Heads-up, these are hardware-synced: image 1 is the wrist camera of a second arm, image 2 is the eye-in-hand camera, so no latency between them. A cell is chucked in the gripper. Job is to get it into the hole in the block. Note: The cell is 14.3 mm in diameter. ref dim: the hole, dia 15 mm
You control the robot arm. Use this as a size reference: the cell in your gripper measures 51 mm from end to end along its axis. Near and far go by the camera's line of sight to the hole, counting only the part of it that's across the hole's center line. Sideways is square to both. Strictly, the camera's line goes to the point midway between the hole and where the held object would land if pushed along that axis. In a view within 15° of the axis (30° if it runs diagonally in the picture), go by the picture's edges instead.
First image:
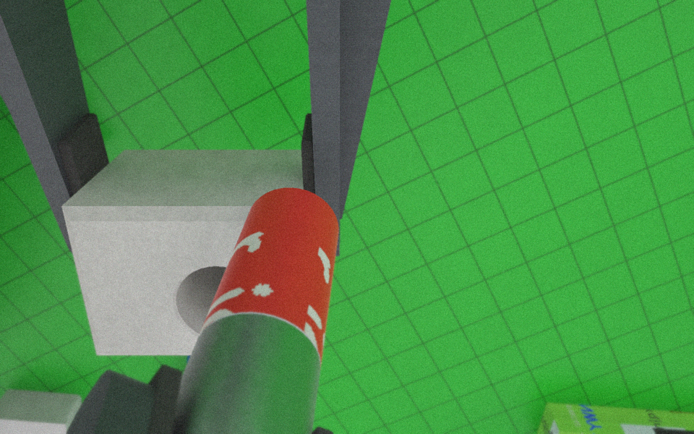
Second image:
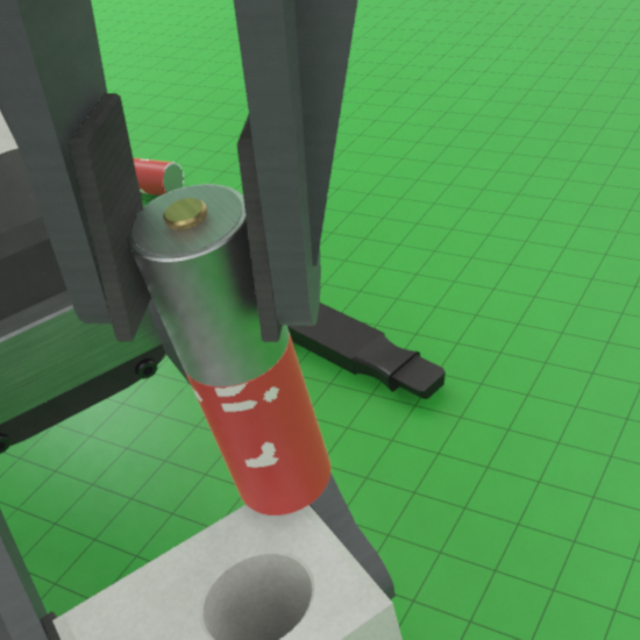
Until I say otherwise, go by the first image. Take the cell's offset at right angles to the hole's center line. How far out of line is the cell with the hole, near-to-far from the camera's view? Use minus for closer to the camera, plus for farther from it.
-18.9 mm

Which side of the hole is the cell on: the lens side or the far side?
the lens side

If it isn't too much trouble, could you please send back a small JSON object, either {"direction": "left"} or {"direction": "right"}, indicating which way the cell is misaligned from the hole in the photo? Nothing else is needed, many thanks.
{"direction": "right"}

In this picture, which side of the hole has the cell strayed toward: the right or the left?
It has strayed toward the right.

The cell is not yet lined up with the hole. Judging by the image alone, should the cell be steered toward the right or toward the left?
Toward the left

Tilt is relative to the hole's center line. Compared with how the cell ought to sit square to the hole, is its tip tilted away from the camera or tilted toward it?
Toward it

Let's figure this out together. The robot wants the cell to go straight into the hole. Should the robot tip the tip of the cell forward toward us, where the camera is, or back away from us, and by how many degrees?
Back away from us, 6.3 degrees.

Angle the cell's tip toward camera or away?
away
